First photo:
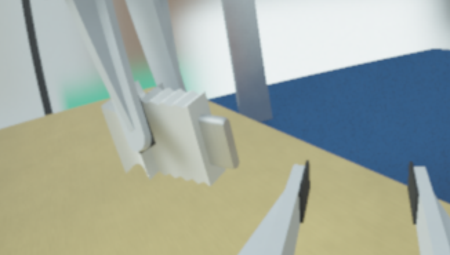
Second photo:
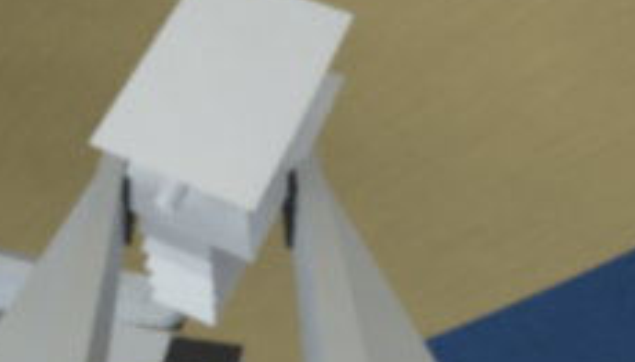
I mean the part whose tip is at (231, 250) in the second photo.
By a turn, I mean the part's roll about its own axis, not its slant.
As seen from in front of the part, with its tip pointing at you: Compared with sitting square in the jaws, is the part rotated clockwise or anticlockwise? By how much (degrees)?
anticlockwise, 25 deg

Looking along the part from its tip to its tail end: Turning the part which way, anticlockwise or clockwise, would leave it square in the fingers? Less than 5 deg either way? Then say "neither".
clockwise

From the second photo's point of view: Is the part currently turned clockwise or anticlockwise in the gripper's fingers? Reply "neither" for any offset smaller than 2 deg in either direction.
clockwise
